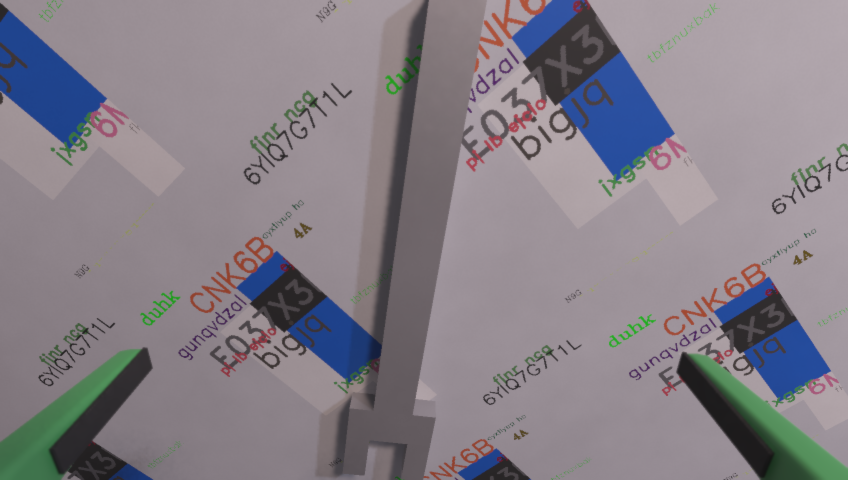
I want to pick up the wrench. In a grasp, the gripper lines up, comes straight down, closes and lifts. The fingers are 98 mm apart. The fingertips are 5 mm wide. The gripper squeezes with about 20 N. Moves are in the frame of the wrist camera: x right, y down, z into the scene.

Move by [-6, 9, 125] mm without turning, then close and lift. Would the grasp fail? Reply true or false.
false
